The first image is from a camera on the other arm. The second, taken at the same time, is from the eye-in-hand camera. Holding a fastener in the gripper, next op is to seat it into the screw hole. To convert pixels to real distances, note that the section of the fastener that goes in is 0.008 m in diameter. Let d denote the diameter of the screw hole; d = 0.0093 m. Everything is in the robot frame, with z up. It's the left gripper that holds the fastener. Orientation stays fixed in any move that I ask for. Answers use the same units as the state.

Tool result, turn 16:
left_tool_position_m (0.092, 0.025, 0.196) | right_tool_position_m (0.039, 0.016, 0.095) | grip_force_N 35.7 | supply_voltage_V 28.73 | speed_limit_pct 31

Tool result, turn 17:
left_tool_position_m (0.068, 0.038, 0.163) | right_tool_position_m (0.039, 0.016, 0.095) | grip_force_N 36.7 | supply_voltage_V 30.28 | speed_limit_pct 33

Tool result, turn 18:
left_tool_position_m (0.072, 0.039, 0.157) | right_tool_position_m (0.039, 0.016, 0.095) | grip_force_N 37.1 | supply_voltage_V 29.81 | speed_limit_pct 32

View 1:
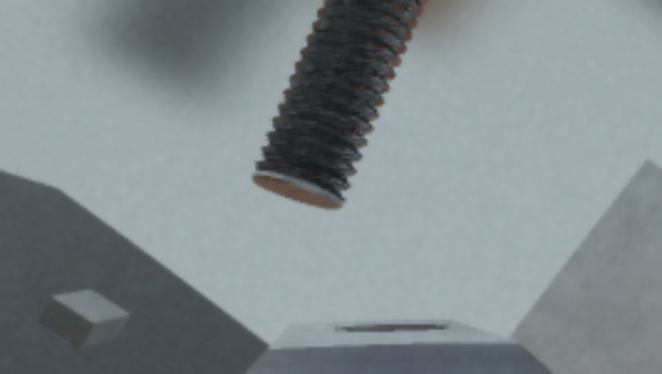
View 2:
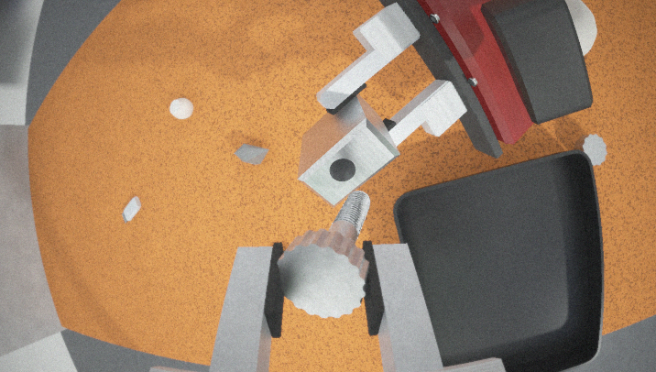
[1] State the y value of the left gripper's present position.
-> 0.039 m
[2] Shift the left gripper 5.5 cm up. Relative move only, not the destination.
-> (0.000, 0.000, 0.055)
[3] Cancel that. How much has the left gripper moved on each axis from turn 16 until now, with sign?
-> (-0.020, 0.014, -0.039)
